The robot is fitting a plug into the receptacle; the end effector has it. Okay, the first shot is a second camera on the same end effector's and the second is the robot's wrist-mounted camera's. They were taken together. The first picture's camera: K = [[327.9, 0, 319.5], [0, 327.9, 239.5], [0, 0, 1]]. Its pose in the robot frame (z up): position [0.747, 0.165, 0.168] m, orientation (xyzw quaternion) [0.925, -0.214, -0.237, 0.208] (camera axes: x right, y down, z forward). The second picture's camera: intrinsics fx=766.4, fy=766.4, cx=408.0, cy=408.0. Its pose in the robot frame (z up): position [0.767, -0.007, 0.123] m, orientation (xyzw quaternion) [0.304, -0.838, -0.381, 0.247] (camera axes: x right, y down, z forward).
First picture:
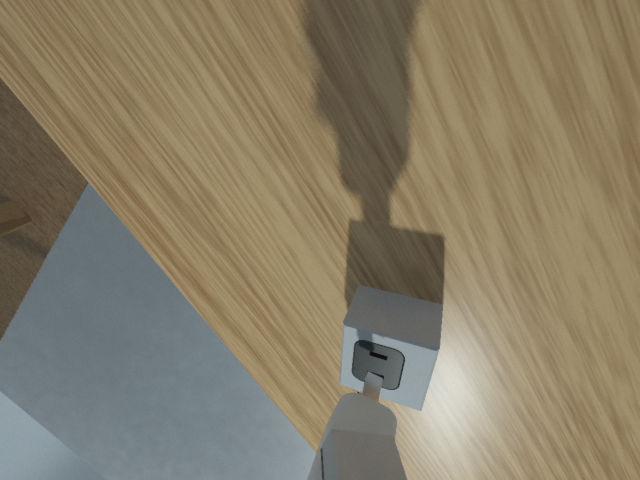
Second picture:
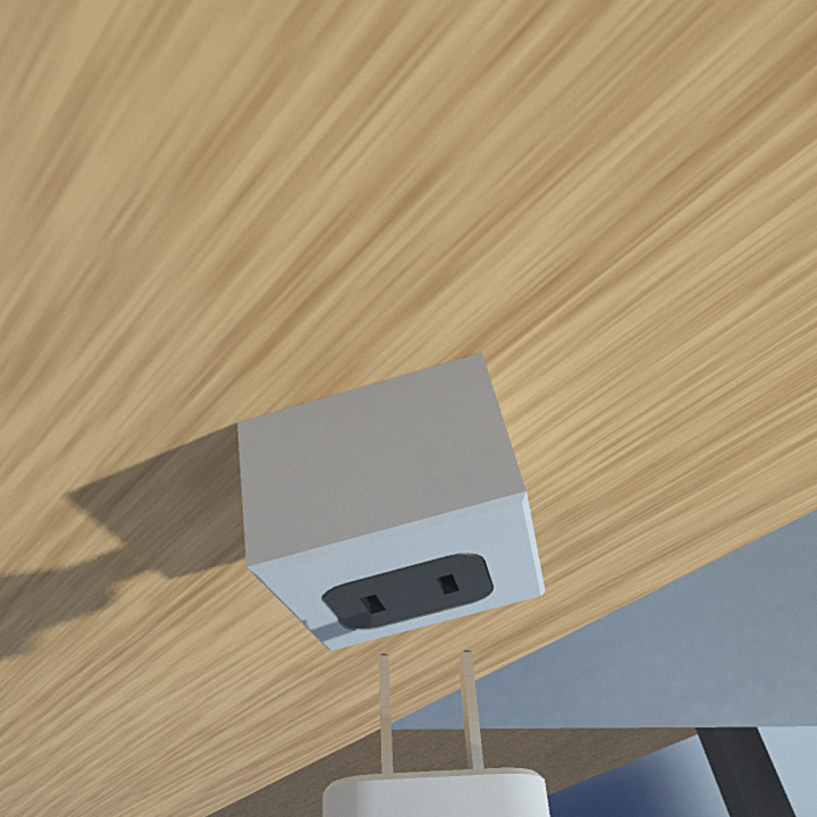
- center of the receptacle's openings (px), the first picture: (376, 365)
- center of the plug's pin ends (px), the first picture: (369, 385)
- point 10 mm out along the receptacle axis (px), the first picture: (371, 385)
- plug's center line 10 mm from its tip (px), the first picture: (364, 405)
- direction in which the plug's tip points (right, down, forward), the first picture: [0.32, -0.38, 0.87]
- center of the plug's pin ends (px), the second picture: (424, 658)
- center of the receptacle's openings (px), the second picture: (410, 594)
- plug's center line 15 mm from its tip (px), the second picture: (431, 761)
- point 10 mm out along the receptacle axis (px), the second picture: (422, 654)
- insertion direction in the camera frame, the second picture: [-0.18, -0.79, 0.59]
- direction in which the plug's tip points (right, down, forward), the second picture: [-0.05, -0.80, 0.60]
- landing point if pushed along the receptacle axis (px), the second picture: (412, 596)
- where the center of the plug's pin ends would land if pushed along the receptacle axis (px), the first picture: (374, 365)

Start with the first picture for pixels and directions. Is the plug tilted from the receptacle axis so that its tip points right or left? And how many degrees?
1° left

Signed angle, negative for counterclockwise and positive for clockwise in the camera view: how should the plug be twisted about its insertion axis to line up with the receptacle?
-14°

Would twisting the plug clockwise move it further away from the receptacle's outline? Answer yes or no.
Yes

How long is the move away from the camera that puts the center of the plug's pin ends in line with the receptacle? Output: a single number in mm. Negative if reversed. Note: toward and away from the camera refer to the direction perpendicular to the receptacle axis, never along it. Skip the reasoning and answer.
0

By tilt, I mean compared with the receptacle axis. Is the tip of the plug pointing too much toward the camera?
No

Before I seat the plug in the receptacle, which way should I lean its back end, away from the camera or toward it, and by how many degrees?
Away from the camera, by 7 degrees.

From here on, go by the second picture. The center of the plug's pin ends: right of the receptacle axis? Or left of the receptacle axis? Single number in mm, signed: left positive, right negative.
0
